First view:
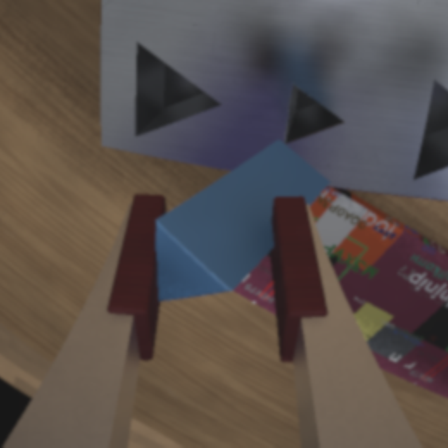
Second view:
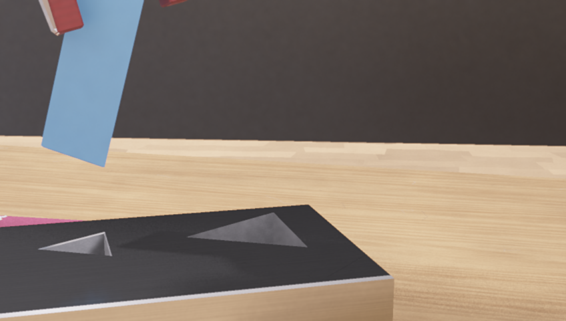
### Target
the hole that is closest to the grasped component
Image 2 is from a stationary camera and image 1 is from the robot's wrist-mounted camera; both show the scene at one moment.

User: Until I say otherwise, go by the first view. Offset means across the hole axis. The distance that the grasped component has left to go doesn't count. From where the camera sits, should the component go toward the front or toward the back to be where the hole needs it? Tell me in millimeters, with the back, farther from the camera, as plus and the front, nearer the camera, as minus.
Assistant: -7 mm
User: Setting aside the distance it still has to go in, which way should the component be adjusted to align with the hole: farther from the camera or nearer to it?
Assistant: Nearer
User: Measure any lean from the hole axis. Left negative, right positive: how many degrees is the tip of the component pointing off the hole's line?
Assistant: 15°
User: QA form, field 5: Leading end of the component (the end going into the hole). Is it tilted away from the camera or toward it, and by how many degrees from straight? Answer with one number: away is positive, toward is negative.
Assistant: 5°
